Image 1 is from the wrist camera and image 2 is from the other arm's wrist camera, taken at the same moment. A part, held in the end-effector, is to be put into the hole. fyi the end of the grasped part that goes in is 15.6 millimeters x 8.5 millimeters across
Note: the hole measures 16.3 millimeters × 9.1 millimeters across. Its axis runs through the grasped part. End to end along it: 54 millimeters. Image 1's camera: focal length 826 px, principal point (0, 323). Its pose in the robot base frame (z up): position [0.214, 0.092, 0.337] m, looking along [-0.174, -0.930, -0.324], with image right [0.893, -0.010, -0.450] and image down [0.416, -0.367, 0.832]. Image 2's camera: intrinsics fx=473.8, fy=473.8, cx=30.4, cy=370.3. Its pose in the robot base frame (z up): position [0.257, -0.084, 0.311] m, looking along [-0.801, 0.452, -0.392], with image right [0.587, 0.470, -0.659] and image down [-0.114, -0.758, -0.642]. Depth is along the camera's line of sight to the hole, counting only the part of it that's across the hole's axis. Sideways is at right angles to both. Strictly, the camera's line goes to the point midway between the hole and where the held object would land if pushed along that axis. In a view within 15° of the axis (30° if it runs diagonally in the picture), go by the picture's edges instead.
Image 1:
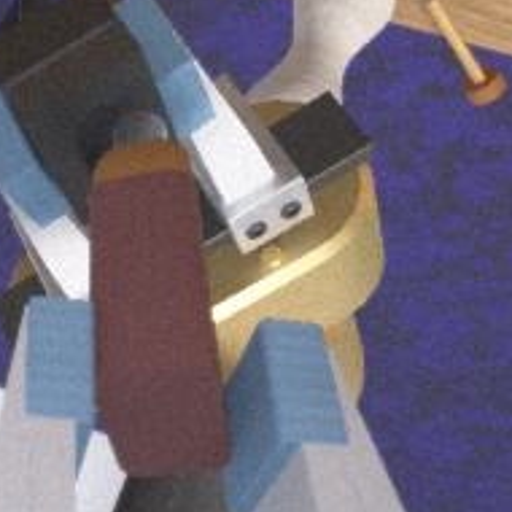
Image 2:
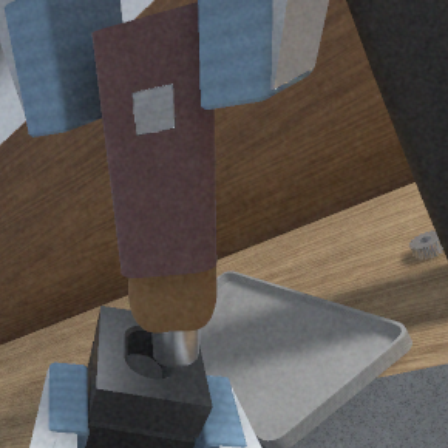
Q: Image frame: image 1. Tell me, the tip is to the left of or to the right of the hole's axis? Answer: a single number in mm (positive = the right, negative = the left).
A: 4
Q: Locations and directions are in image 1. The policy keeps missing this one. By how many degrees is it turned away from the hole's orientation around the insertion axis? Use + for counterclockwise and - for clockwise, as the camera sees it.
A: -9°
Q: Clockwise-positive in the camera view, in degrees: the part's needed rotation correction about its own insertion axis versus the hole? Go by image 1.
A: -9°
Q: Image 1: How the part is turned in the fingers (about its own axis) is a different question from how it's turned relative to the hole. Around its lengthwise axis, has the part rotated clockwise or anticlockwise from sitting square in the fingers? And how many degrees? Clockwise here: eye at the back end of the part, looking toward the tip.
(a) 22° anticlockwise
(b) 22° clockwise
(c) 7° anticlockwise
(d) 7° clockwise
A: a
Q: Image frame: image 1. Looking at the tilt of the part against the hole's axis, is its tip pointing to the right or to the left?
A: right
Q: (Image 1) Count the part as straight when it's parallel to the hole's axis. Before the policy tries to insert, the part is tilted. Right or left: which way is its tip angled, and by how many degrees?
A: Right, 18 degrees
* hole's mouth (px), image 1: (109, 145)
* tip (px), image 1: (143, 148)
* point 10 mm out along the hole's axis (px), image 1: (132, 183)
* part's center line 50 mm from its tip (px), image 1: (163, 400)
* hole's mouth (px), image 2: (150, 350)
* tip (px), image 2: (177, 346)
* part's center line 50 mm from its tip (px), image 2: (158, 50)
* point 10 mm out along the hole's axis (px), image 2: (163, 309)
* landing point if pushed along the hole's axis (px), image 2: (173, 358)
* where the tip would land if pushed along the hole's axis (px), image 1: (136, 137)
